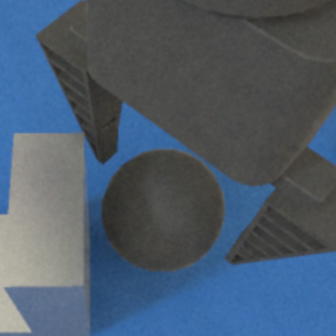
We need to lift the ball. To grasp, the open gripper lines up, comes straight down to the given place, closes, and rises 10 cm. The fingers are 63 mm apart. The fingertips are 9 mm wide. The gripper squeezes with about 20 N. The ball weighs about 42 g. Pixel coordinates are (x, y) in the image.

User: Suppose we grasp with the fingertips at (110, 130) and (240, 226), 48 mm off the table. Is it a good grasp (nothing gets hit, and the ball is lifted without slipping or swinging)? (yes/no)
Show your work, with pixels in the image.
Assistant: Way in: clear.
The fingers overlap it by 4 mm from their tips.
They meet a corner or a slope.
That's too steep for friction to hold.
Answer: no
